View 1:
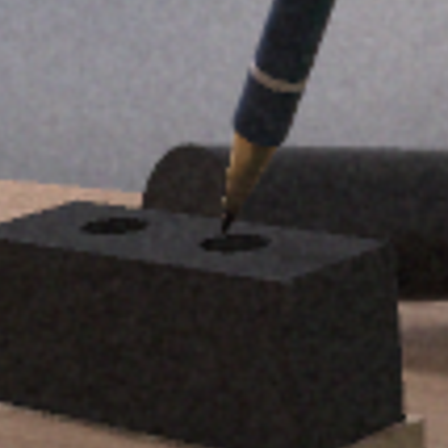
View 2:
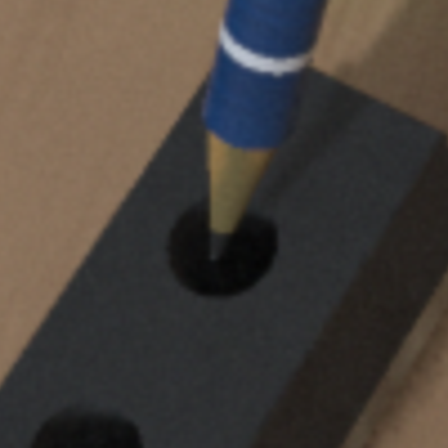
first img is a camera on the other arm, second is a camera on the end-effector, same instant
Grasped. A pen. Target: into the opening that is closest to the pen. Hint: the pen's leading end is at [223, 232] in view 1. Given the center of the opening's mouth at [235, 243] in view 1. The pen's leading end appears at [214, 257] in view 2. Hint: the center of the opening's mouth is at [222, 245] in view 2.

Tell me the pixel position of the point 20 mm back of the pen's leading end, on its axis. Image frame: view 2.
[252, 104]

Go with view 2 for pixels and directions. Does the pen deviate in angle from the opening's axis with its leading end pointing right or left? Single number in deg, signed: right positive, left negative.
-19.4

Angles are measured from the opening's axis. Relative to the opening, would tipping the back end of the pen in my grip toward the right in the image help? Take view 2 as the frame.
No

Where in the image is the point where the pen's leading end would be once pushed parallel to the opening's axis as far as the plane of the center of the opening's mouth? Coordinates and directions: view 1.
[224, 242]

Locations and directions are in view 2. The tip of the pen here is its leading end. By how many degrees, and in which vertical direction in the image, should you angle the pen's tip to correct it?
23.6° up

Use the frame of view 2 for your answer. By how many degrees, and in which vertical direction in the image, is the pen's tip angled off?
23.6° down

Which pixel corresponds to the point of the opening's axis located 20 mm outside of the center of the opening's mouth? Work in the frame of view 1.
[226, 100]

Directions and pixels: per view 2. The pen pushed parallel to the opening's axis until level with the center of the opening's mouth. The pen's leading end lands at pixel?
[218, 262]

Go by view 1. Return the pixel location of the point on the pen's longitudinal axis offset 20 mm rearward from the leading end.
[262, 119]

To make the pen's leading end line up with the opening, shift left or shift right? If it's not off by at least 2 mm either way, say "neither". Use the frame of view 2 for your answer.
neither

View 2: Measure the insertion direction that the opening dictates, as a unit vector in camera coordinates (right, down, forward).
[0.01, 0.37, 0.93]

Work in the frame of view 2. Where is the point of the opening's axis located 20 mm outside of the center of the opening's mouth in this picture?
[166, 167]

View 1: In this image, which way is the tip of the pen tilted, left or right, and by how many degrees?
Left, 18.5 degrees
